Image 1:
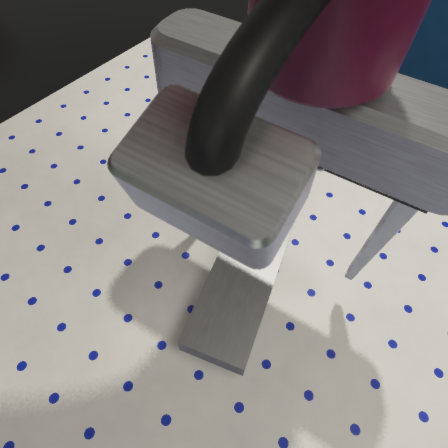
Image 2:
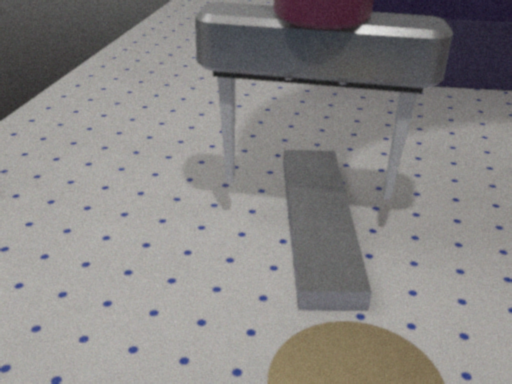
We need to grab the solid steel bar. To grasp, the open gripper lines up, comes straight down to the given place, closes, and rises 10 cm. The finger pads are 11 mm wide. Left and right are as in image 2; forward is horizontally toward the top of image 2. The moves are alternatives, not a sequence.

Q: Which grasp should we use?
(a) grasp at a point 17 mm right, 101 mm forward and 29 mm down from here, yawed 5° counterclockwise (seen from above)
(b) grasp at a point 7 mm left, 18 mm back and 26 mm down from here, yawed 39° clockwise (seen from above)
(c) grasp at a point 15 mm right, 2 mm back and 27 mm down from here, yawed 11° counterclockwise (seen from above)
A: (c)

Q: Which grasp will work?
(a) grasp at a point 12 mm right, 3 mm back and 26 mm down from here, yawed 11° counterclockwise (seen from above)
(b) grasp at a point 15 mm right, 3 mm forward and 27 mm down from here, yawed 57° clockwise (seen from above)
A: (a)

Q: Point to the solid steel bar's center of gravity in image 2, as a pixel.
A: (319, 217)

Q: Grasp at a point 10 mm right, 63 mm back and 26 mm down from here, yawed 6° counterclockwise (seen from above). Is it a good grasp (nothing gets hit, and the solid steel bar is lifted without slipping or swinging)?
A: No

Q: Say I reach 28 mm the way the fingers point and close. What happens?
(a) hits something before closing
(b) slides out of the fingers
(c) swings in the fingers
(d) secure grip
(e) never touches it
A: d
